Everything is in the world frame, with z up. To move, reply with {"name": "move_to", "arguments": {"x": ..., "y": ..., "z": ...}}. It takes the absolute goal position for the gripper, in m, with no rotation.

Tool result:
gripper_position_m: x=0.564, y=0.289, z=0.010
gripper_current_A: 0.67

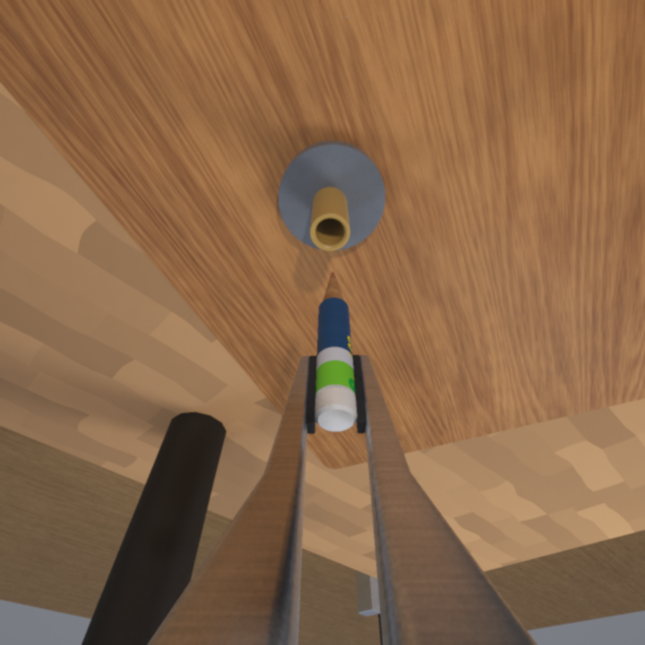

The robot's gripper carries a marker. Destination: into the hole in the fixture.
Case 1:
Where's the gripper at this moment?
x=0.564, y=0.289, z=0.010
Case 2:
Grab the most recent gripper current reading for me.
0.67 A
